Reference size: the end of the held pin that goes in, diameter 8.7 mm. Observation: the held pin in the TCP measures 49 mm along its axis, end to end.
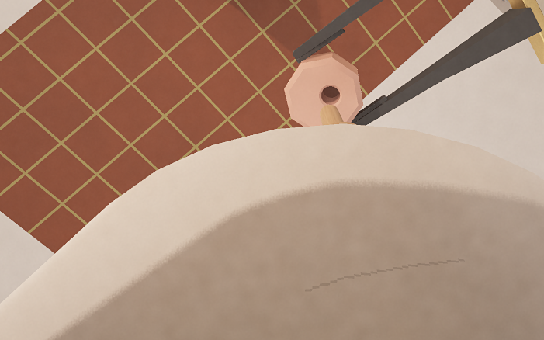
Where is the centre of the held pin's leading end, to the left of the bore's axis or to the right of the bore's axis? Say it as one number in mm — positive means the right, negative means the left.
-0.2
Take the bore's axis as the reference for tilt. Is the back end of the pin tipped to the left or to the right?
right
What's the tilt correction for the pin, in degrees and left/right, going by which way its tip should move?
8° right
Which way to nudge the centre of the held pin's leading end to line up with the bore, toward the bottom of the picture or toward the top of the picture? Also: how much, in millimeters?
Up, 5.1 mm
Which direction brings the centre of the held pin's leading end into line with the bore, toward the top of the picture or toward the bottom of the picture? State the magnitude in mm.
Up, 5.1 mm
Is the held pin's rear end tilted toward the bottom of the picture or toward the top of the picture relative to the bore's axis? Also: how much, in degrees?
0°
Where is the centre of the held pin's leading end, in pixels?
(329, 113)
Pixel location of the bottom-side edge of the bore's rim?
(330, 105)
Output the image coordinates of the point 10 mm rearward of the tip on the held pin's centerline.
(331, 120)
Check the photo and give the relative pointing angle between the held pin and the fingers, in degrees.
8°
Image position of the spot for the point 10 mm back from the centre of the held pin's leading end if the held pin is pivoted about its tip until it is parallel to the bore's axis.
(328, 120)
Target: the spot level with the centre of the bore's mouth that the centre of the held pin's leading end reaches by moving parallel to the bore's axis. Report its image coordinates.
(330, 106)
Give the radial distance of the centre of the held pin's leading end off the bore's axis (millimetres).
5.1 mm
